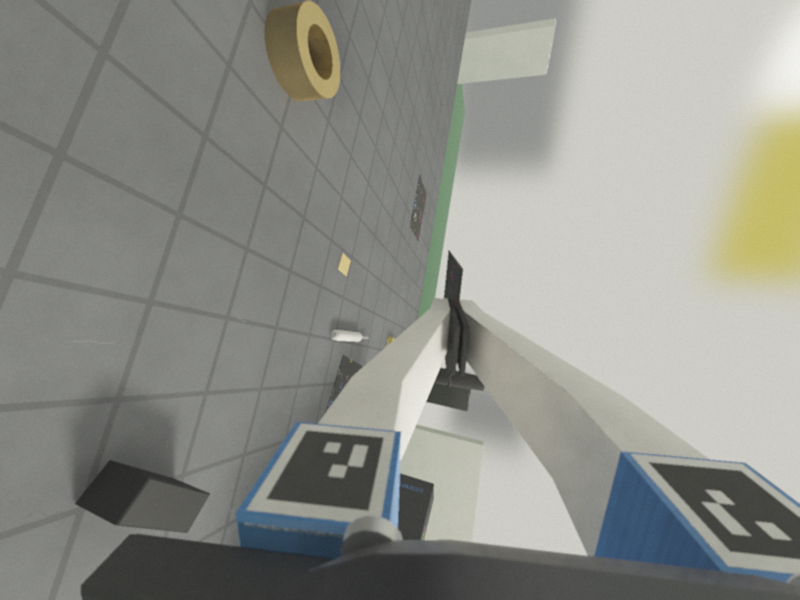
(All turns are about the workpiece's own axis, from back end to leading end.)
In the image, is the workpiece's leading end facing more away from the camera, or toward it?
away
